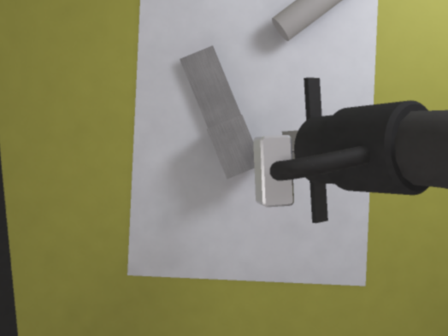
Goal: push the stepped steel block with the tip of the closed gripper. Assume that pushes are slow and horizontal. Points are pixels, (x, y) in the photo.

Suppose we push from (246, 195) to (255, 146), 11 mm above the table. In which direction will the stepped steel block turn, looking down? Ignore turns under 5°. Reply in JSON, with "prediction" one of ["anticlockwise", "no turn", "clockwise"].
{"prediction": "anticlockwise"}
